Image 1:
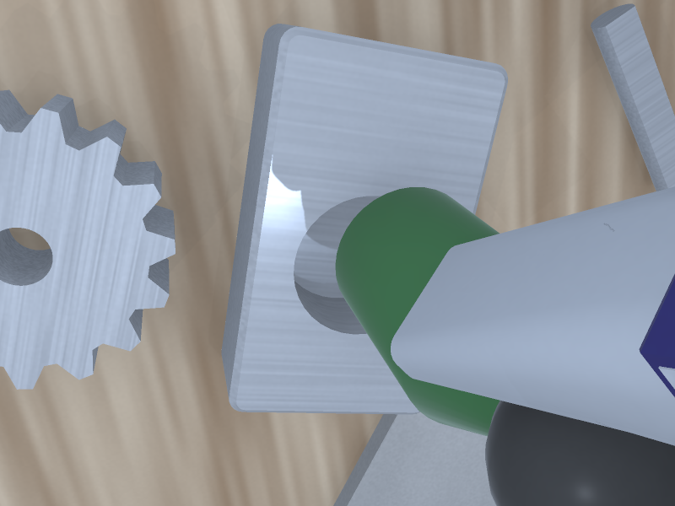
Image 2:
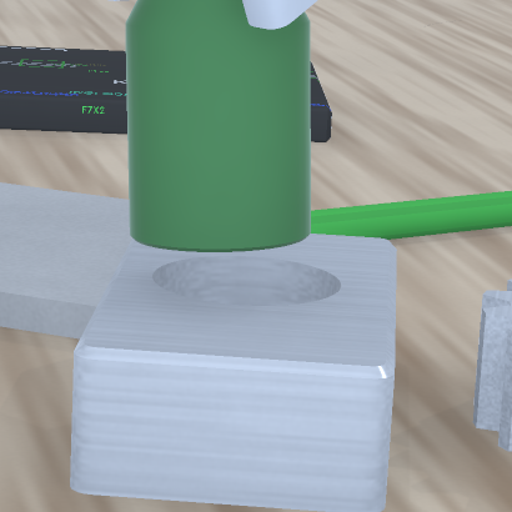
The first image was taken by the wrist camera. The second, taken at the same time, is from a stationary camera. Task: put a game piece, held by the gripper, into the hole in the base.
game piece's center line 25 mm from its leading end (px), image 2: (217, 39)
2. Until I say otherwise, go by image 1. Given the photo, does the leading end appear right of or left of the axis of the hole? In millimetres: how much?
right, 4.2 mm
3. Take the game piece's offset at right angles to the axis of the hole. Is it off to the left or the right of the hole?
right
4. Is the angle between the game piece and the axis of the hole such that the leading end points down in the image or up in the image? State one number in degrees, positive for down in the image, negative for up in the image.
-4
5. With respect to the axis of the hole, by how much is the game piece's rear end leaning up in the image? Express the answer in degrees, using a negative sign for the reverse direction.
-4
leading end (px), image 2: (220, 235)
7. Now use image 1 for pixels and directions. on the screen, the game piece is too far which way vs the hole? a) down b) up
b
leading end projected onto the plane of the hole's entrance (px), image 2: (217, 287)
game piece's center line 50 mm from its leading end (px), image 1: (615, 480)
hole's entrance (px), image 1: (366, 267)
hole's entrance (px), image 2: (246, 279)
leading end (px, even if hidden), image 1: (405, 256)
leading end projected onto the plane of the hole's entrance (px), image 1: (391, 242)
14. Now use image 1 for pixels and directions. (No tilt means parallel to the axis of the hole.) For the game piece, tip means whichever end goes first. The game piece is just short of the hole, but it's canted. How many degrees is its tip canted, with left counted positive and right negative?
+3°
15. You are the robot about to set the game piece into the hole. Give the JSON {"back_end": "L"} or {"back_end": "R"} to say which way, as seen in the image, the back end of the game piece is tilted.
{"back_end": "R"}
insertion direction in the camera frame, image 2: [-0.05, 0.96, 0.27]
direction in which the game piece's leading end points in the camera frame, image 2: [0.01, 0.98, 0.21]
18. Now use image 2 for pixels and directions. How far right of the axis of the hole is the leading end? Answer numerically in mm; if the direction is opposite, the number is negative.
-3.7
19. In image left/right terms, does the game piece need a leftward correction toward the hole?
No
